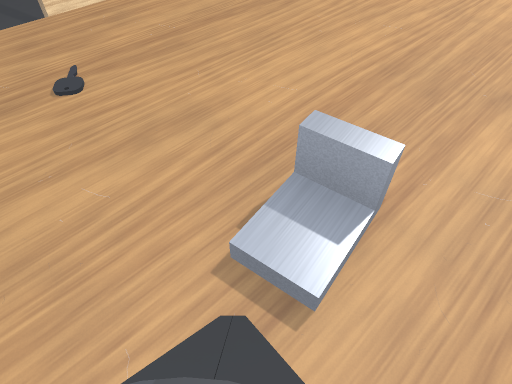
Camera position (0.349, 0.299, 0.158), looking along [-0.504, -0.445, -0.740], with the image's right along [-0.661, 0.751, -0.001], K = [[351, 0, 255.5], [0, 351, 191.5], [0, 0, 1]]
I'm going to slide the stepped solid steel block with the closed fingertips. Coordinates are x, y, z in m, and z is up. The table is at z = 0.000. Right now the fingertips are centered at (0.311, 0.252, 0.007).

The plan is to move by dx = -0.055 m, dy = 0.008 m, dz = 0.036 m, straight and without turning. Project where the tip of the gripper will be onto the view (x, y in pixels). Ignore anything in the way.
(332, 205)

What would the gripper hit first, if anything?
Nothing
